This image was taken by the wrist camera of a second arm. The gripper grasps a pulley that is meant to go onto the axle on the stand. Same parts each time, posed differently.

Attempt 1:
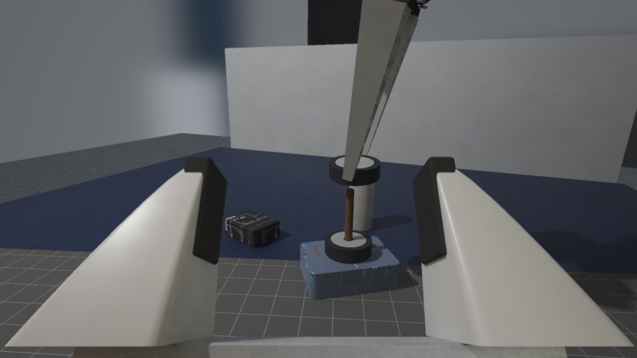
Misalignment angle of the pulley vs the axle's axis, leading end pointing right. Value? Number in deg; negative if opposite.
1
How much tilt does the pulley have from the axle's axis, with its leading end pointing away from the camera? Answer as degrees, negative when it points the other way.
6
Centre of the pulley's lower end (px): [354, 176]
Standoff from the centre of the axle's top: 10.6 mm

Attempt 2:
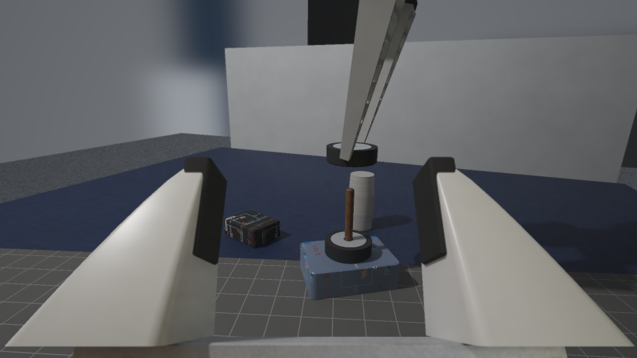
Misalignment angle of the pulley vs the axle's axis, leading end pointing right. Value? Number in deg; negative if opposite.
0
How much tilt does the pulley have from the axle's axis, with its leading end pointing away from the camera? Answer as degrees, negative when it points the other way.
0
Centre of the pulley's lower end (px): [351, 161]
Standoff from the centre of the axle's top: 21.5 mm

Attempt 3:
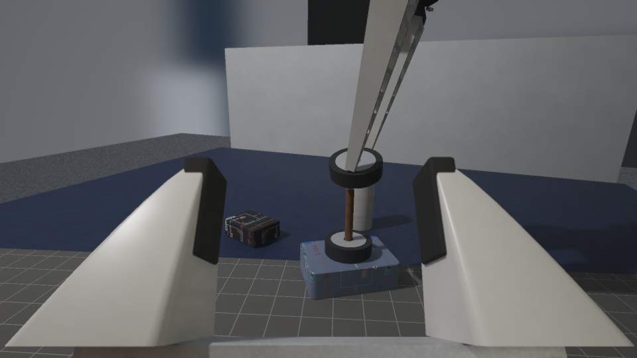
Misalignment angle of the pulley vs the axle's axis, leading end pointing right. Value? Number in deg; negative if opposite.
4
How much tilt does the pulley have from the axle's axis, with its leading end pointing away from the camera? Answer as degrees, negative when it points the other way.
19
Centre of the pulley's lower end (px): [355, 173]
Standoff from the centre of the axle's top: 14.9 mm

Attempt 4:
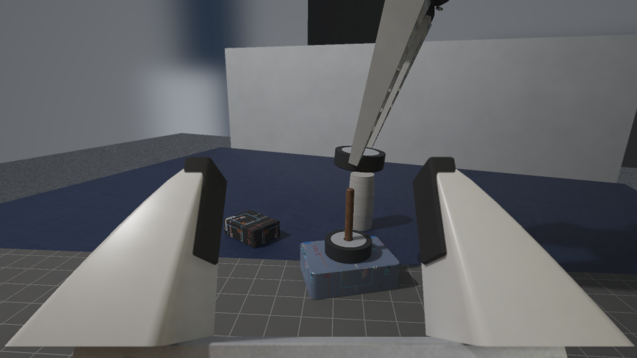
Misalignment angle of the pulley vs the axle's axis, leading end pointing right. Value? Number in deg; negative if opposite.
-4
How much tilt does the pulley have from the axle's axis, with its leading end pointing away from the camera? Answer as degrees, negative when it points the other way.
1
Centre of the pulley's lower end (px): [358, 165]
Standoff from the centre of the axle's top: 17.4 mm
